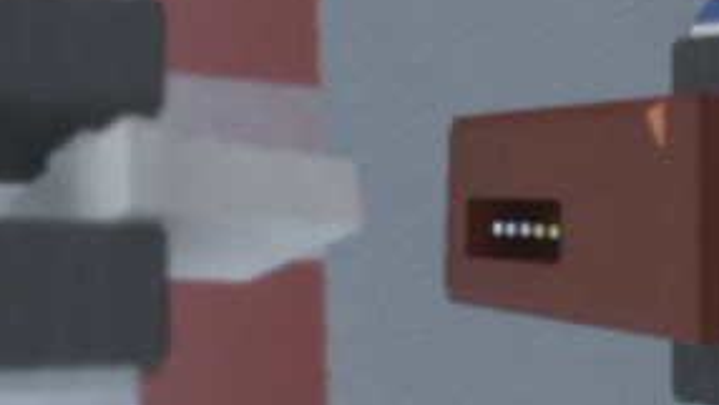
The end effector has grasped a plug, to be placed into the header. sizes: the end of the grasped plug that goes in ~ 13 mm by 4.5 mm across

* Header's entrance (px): (510, 229)
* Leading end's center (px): (299, 223)
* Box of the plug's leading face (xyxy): [240, 159, 366, 282]
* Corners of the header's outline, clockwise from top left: (465, 196), (562, 198), (561, 267), (464, 256)
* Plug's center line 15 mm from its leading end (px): (92, 206)
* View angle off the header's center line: 55°
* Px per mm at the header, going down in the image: 12.4
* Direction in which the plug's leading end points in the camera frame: [0.71, 0.18, 0.68]
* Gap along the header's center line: 21.6 mm
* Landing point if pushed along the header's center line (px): (556, 229)
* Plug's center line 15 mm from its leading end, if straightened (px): (69, 217)
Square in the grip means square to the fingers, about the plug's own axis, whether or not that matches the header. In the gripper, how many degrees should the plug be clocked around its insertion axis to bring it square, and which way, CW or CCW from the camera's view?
3° CCW
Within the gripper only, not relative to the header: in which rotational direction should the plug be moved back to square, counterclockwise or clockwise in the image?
Counterclockwise
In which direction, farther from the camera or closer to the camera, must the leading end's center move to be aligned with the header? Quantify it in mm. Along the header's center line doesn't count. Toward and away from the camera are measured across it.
Farther, 6.1 mm
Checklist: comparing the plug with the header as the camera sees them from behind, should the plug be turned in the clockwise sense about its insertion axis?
Yes
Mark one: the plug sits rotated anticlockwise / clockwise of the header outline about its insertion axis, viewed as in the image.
anticlockwise
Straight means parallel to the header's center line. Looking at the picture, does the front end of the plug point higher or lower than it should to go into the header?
lower
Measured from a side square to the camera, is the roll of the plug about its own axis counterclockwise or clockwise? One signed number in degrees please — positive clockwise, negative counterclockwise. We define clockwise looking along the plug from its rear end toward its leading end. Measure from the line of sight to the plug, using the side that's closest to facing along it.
-20
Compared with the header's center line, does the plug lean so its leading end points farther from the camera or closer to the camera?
Farther
